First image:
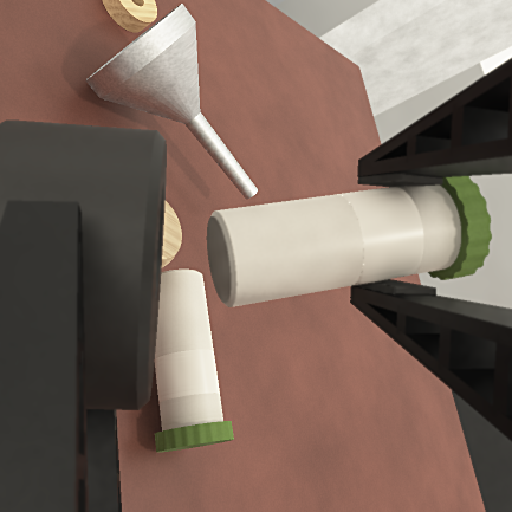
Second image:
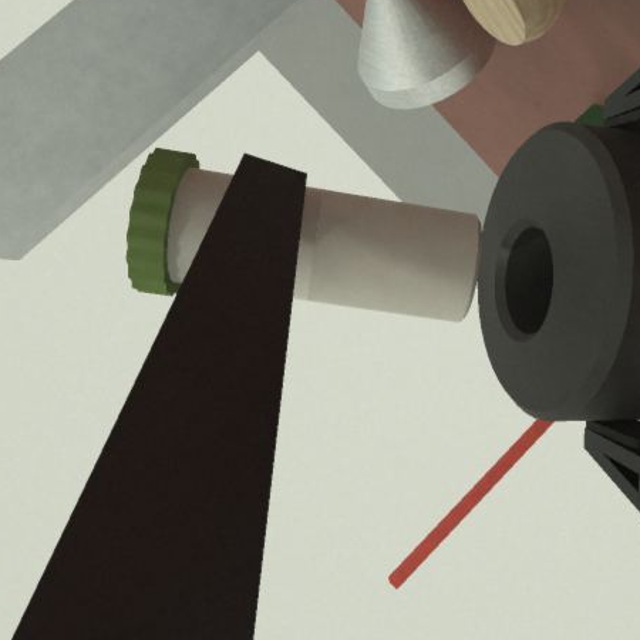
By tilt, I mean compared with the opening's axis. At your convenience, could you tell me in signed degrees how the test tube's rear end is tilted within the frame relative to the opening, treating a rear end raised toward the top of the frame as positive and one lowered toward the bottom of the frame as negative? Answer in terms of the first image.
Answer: +12°

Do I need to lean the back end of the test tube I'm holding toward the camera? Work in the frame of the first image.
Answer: Yes.

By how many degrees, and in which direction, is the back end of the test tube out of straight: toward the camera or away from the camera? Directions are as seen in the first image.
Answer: 10°, away from the camera

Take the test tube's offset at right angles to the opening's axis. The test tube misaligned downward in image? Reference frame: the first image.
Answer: Yes

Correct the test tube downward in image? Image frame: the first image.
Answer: No

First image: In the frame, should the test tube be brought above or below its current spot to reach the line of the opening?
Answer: Above
